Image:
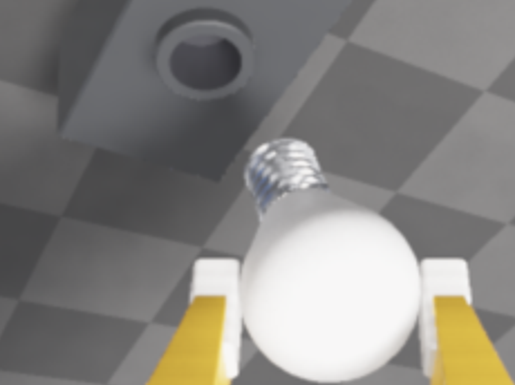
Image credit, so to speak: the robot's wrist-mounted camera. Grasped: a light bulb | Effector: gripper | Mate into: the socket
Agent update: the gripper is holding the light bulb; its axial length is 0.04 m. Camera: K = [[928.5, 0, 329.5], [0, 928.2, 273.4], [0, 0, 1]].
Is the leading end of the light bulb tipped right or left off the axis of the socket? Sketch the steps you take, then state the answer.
Leading end at (278, 164)
30 mm back along its center line: (335, 305)
If it were straight, that would be at (302, 318)
The difference has a component of 34.5 px right
At about 6.97 px/mm, that's 34.5 / 6.97 = 4.9 mm
Its tail end leans asin(4.9 / 30) = 9° that way, so its leading end points left
Final answer: Left
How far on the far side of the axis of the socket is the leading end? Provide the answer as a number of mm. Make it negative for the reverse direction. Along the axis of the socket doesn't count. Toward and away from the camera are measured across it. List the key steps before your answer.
Leading end at (278, 164), socket at (205, 63)
Gap along the axis ≈ 21.5 mm
Pushed straight in, it lands at (264, 74)
Its miss has a component of 17.3 px to the far side
Scale that way ≈ 4.42 px/mm
Offset = 17.3 / 4.42 = 3.9 mm
Final answer: +3.9
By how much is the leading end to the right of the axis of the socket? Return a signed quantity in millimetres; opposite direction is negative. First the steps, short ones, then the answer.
Leading end at (278, 164), socket at (205, 63)
Gap along the axis ≈ 21.5 mm
Pushed straight in, it lands at (264, 74)
Its miss has a component of 56.4 px right
Scale that way ≈ 5.78 px/mm
Offset = 56.4 / 5.78 = 9.8 mm
Final answer: +9.8
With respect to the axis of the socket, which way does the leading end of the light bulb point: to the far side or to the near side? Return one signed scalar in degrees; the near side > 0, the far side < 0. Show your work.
If it were straight, the light bulb would be seen about 48° from end-on
It's seen about 46° from end-on
Its tail end leans 48 - 46 = 2° to the near side, so its leading end points to the far side
Final answer: -2
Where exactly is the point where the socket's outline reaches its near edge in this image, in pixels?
(201, 34)
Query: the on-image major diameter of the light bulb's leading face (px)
71 px
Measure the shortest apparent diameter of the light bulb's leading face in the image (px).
49 px
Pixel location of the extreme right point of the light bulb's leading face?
(312, 156)
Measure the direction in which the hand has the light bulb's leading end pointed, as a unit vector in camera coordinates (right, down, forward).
[-0.31, -0.74, 0.60]
